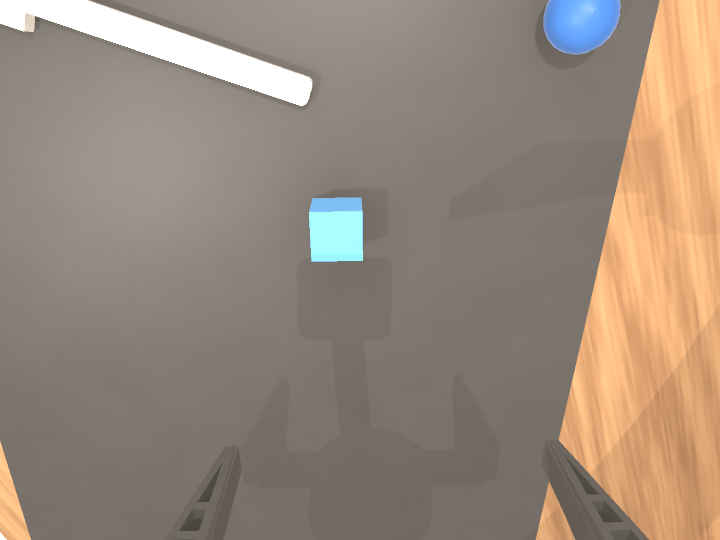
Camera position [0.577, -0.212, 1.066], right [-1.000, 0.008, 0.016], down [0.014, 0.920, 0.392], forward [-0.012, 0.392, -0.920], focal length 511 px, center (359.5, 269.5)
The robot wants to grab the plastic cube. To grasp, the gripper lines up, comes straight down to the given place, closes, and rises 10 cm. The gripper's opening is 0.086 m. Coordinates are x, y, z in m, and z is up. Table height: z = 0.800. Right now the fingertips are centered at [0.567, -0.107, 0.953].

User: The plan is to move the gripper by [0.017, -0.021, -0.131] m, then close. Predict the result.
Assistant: It's held firmly, and lifts cleanly.
